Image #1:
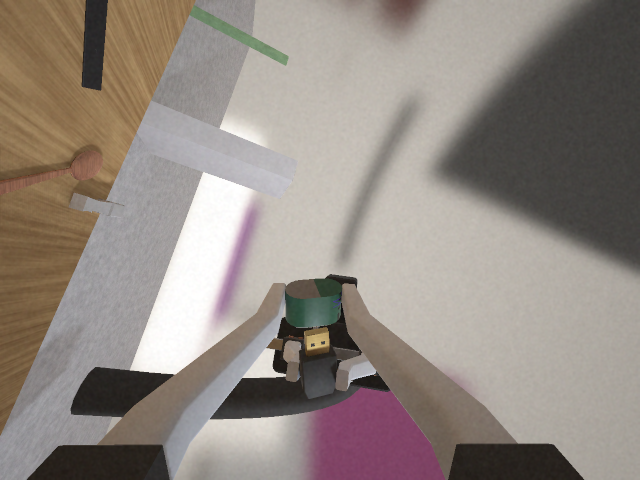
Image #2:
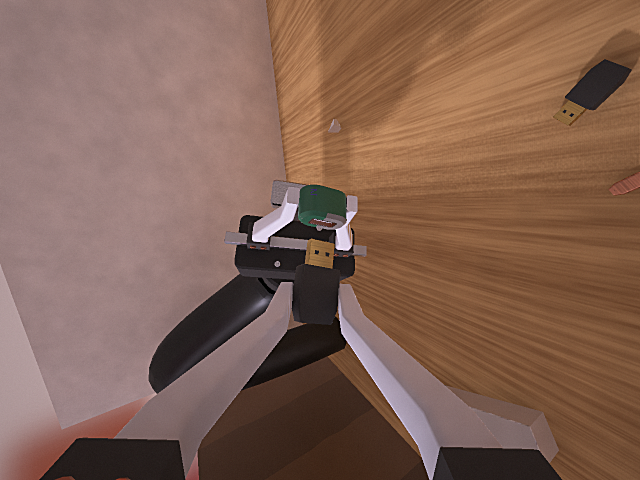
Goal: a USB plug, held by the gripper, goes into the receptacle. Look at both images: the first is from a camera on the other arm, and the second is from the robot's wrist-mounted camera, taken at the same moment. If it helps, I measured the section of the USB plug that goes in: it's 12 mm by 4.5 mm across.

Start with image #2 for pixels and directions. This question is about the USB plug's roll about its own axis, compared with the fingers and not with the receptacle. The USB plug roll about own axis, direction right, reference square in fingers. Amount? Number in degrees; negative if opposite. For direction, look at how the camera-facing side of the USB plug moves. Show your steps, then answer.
Across its tip, its midline runs from (309, 239) to (332, 244)
Square in the fingers, that would run from (308, 240) to (334, 243)
So it's rolled about 25° right
Answer: 25
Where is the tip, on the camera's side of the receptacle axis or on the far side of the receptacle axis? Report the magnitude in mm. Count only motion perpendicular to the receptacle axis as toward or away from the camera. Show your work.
Tip at (321, 241), receptacle at (322, 223)
Gap along the axis ≈ 12.4 mm
Pushed straight in, it lands at (321, 217)
Its miss has a component of 5.6 px towards the camera
Scale that way ≈ 0.88 px/mm
Offset = 5.6 / 0.88 = 6.4 mm
Answer: 6.4 mm to the camera's side
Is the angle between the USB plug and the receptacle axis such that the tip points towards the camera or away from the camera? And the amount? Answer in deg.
6° towards
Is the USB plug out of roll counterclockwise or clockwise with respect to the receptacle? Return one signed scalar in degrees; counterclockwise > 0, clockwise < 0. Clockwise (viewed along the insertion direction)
-1
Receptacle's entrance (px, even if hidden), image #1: (313, 318)
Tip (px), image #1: (316, 331)
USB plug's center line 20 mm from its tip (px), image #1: (317, 365)
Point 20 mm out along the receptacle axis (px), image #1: (311, 352)
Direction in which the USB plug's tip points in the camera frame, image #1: [-0.03, -0.97, -0.22]
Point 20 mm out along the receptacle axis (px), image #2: (322, 261)
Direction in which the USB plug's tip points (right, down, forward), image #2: [0.10, -0.96, 0.26]
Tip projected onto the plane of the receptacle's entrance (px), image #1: (317, 310)
